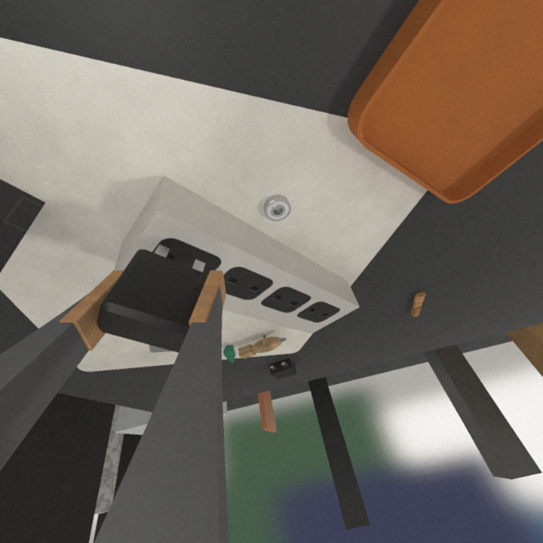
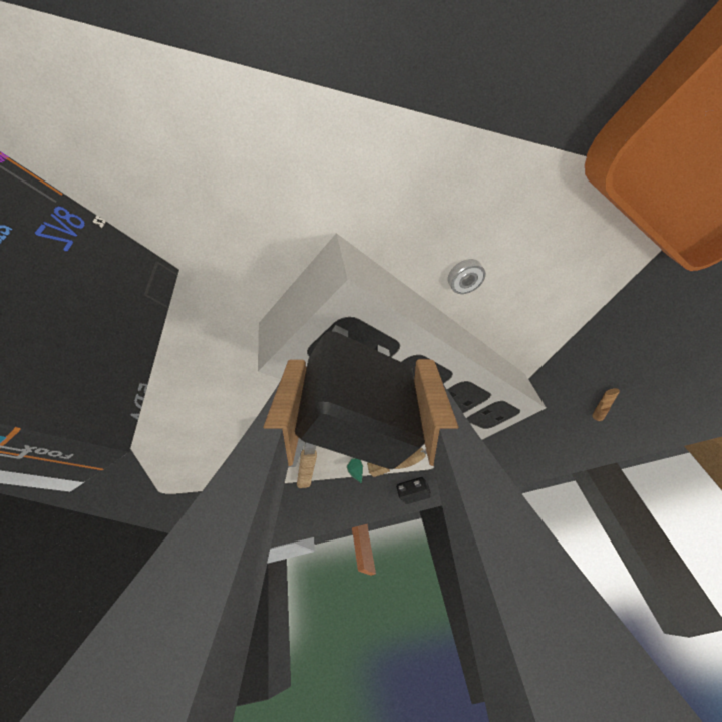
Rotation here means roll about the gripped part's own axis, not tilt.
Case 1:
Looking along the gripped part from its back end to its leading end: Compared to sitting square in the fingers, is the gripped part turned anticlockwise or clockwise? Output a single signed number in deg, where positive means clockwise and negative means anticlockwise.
30.6

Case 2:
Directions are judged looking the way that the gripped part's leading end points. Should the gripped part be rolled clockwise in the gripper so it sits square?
No
